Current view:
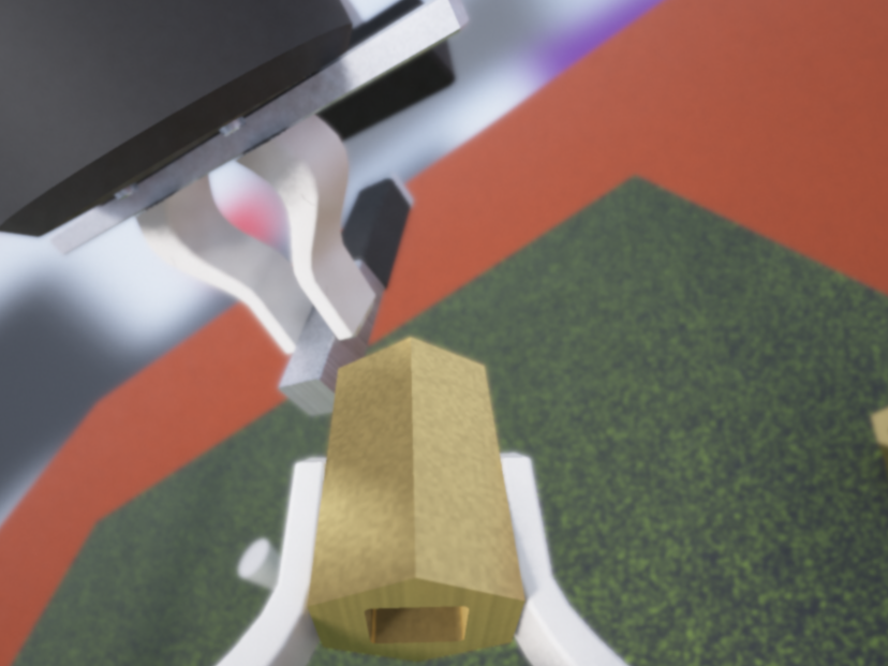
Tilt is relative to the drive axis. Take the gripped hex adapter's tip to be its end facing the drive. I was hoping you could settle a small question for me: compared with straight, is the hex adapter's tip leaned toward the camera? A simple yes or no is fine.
No

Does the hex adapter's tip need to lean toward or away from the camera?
It needs to lean toward the camera.

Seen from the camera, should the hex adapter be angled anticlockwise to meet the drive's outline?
Yes

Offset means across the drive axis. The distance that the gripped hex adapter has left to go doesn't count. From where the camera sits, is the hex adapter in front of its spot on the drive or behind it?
in front

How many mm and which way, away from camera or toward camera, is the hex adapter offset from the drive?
22.5 mm toward the camera.

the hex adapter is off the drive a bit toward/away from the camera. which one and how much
toward, 22.5 mm

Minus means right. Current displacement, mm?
-19.5 mm

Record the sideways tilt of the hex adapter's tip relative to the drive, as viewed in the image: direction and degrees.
Left, 9°

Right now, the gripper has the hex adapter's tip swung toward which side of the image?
Left
